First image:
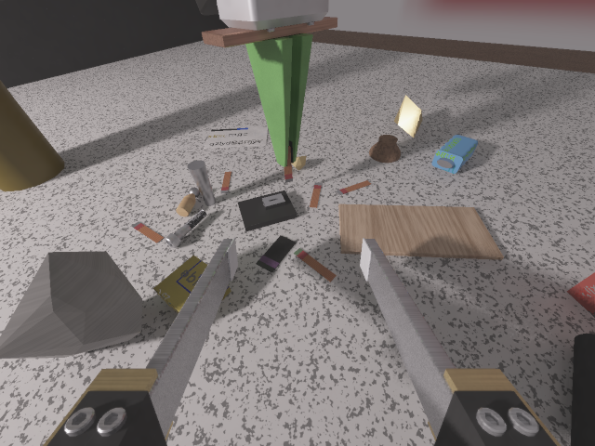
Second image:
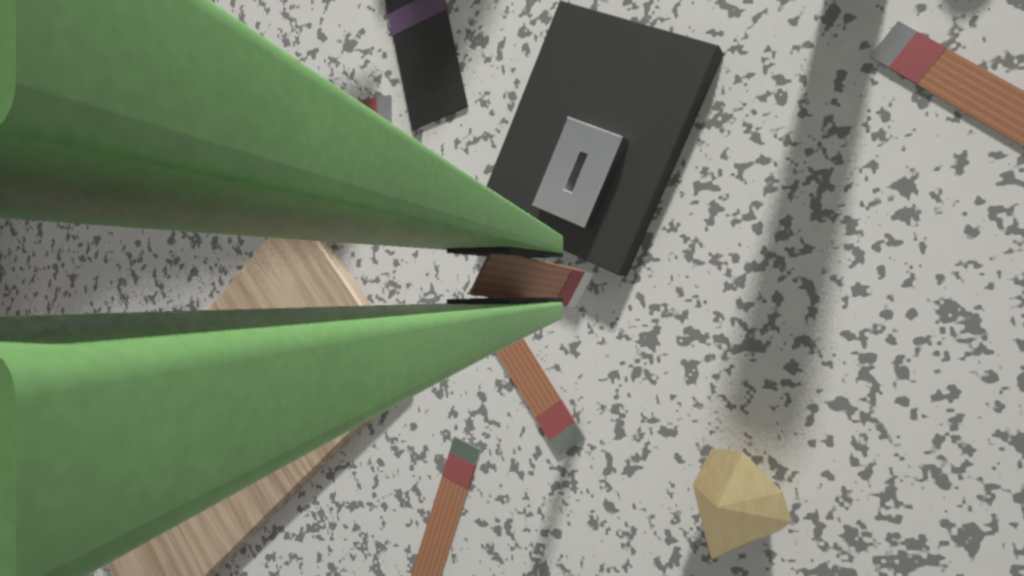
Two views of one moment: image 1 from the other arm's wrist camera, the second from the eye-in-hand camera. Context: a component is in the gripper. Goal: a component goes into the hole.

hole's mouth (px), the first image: [273, 199]
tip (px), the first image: [289, 181]
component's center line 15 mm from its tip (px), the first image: [288, 169]
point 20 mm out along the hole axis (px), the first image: [271, 183]
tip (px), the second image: [582, 289]
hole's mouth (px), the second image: [575, 171]
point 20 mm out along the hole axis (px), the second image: [536, 152]
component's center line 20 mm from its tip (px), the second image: [538, 282]
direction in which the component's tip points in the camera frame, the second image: [0.47, 0.07, 0.88]
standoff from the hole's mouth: 6 mm
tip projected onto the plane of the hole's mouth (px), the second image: [591, 290]
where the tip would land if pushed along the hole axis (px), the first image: [289, 186]
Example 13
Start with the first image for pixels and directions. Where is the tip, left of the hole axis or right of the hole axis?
right
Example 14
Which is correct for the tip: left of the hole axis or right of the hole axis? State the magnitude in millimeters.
right, 18 mm
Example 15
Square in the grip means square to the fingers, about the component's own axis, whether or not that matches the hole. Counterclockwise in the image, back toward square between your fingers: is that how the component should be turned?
Yes
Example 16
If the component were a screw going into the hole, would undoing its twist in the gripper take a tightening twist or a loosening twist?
It would take a loosening twist of 28 degrees.
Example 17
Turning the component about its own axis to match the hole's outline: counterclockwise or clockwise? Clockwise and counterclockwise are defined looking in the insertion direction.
counterclockwise
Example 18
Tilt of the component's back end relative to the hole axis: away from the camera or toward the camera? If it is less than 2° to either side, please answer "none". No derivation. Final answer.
toward
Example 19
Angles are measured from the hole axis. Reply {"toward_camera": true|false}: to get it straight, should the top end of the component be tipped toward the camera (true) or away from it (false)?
{"toward_camera": false}
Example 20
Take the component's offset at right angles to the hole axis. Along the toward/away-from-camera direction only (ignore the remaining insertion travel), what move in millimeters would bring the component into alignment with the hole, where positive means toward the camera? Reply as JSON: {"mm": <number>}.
{"mm": 18}
